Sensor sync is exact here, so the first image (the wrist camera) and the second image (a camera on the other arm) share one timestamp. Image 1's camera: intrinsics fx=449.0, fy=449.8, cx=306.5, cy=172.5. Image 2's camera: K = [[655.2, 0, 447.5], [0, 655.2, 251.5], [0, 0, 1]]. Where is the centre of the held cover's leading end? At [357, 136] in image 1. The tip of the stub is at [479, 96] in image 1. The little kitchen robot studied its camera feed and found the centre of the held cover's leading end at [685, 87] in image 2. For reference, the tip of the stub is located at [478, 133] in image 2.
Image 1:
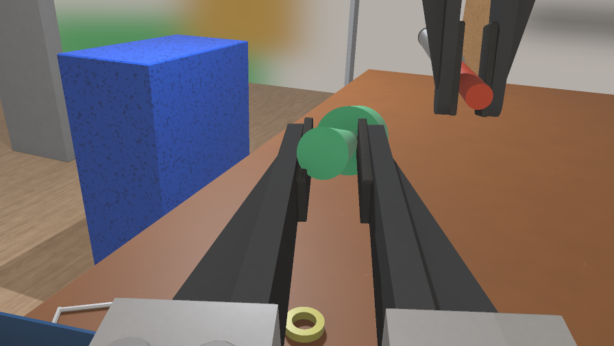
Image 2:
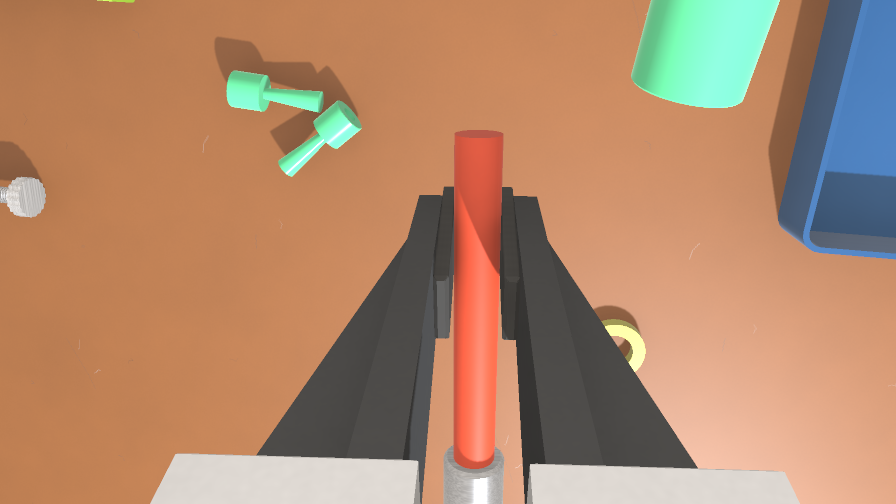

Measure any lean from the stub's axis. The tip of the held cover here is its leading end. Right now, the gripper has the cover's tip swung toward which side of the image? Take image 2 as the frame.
Left
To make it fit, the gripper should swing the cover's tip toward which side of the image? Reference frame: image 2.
Right
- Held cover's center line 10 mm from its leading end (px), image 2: [707, 17]
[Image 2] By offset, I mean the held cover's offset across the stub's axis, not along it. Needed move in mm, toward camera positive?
15 mm
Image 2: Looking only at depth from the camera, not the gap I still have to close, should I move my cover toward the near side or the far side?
Toward the near side.
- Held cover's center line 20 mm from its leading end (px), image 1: [343, 143]
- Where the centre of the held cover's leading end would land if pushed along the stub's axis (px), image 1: [358, 130]
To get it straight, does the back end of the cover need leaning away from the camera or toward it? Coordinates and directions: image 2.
Away from the camera
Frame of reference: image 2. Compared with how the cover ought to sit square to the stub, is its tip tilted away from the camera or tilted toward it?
Away from the camera
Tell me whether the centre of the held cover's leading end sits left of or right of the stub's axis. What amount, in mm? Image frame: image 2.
28 mm right
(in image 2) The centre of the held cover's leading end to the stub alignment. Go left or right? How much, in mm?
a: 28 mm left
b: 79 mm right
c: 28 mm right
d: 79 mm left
a
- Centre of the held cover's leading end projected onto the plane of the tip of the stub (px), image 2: [681, 123]
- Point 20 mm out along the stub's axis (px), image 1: [497, 118]
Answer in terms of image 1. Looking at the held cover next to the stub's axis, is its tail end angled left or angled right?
Left
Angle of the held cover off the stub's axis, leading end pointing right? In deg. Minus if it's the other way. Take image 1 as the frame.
+2
